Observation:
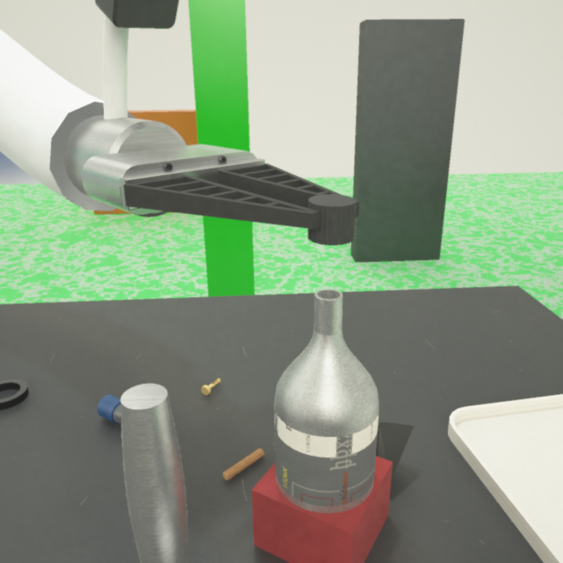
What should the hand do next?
Swing the grasped cap's top 2 degrees further from the camera, pivoting on its bottom. Then push it straight on.
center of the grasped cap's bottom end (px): [330, 237]
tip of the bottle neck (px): [328, 294]
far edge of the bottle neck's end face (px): [328, 289]
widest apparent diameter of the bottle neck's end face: 28 px
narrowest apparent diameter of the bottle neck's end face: 11 px
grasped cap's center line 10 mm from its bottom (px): [331, 214]
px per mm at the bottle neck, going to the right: 2.3
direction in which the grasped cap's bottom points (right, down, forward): [0.00, 0.91, 0.40]
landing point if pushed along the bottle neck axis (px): [329, 294]
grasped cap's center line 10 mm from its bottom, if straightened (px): [331, 214]
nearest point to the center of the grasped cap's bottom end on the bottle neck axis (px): [330, 237]
